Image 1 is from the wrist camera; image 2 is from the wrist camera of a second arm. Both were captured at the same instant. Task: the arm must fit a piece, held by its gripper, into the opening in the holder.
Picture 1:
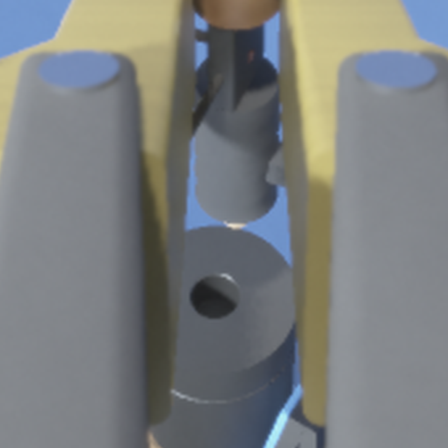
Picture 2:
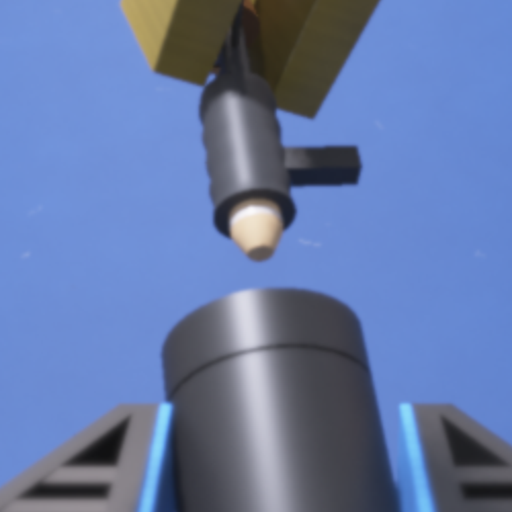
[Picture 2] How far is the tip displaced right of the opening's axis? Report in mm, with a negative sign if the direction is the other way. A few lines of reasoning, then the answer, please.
Tip at (260, 253), opening at (262, 347)
Gap along the axis ≈ 13.1 mm
Pushed straight in, it lands at (277, 360)
Its miss has a component of 13.0 px right
Scale that way ≈ 10.44 px/mm
Offset = 13.0 / 10.44 = 1.2 mm
So: 1.2

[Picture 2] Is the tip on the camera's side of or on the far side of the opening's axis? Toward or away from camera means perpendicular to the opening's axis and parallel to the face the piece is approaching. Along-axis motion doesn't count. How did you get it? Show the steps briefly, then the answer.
Picture 2: tip at (260, 253), opening at (262, 347)
Picture 1: tip at (236, 217), opening at (215, 295)
Let g be the gap along the axis, d the offset away from picture 2's camera, and s the offset to the right in picture 2
s ≈ 1.2 mm
In picture 2 it looks 9.6 mm out along the axis: 0.84 g - 0.54 d = 9.6
In picture 1 it looks 8.1 mm out along the axis: 0.53 g + 0.69 d - 0.49 s = 8.1
Solving: g = 13.1 mm, d = 2.6 mm
So: far side
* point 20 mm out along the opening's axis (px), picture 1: (212, 189)
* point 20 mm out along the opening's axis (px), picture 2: (238, 187)
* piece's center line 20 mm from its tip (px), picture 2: (238, 112)
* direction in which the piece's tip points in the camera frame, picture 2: [0.14, 0.82, -0.56]
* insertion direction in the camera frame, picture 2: [0.14, 0.82, -0.56]
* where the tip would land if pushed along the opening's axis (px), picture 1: (236, 284)

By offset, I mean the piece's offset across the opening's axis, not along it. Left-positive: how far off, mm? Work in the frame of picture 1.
-2.5 mm

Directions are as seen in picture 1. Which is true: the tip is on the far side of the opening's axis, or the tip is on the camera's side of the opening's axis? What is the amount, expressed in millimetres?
1.5 mm to the far side

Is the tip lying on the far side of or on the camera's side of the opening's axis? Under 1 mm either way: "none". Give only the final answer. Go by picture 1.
far side
